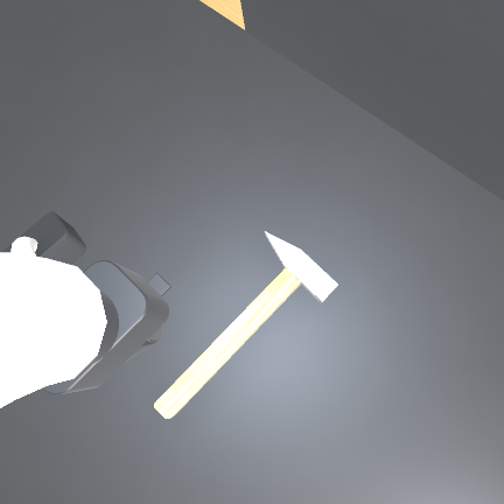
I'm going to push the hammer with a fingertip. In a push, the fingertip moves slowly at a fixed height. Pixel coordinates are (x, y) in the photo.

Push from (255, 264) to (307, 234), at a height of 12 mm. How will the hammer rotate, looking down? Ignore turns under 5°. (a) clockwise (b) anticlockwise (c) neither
a

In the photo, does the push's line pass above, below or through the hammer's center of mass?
Above it

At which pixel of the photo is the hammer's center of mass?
(294, 278)

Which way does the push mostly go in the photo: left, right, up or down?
right
